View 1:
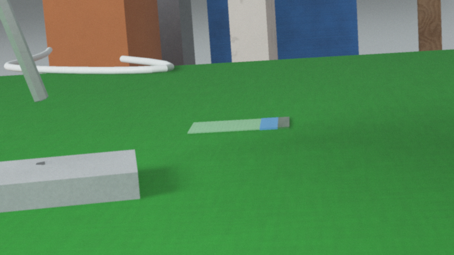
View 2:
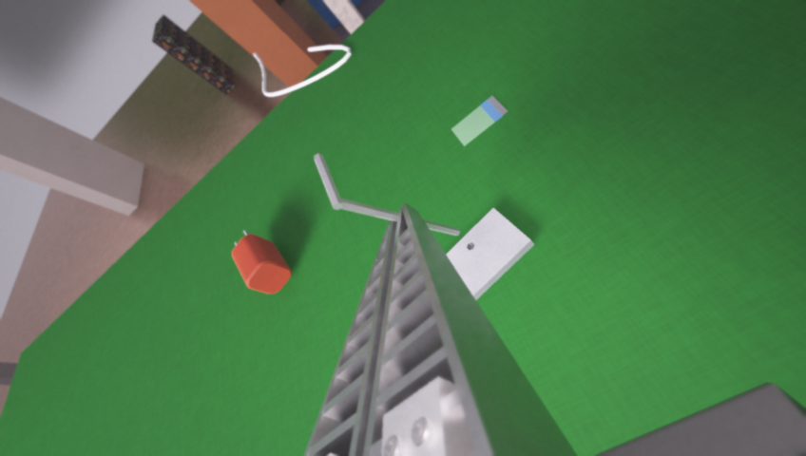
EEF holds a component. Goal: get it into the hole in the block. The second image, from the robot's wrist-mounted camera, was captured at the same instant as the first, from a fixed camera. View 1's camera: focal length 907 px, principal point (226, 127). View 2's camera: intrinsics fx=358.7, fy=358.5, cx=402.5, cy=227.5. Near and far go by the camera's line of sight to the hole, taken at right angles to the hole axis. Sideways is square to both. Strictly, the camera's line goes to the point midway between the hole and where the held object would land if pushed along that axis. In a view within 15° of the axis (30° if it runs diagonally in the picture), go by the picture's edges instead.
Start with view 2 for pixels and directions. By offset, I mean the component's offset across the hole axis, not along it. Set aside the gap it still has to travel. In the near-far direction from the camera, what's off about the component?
It's too far from the camera.

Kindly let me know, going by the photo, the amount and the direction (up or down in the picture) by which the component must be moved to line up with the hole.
Down, 1.1 mm

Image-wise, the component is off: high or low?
High

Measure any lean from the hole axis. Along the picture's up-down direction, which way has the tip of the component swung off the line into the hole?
Upward

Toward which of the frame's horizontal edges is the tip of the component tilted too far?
Toward the top edge
